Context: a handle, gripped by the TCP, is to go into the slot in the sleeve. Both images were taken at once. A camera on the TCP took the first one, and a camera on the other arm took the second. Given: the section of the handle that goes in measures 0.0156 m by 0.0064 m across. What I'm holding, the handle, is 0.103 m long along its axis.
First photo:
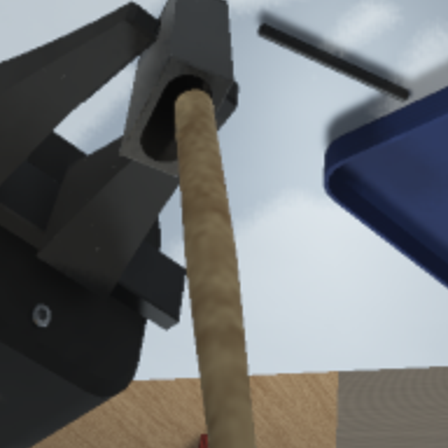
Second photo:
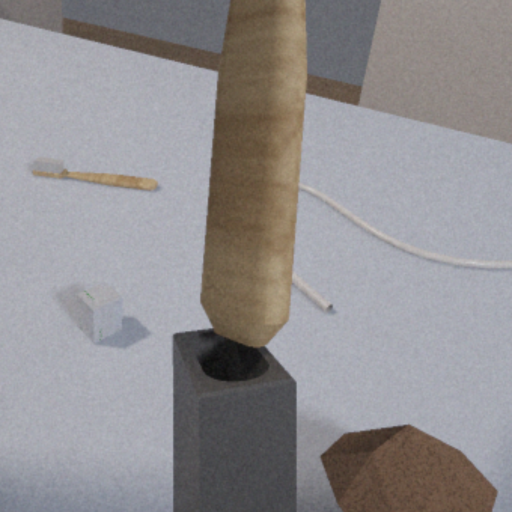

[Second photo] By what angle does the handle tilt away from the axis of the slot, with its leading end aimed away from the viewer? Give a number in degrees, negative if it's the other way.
-1
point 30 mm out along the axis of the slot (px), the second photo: (226, 140)
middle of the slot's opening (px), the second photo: (227, 352)

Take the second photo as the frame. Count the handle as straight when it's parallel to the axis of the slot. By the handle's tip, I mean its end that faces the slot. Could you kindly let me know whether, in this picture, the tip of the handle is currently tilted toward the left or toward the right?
The tip is tilted toward the left.
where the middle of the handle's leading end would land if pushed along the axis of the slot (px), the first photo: (194, 114)
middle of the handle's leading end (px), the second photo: (240, 336)
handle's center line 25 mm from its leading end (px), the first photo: (205, 214)

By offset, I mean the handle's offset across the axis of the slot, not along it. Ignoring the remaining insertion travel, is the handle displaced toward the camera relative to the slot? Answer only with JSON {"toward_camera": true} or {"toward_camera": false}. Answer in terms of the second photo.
{"toward_camera": false}
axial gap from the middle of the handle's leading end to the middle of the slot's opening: 1.2 mm
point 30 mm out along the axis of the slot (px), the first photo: (168, 233)
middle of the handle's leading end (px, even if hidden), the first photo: (194, 118)
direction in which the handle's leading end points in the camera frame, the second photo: [-0.07, 1.00, -0.02]
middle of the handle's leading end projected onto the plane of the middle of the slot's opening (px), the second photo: (240, 344)

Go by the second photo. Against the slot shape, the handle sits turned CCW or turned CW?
CCW

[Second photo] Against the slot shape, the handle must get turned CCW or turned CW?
CW
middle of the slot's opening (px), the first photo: (176, 119)
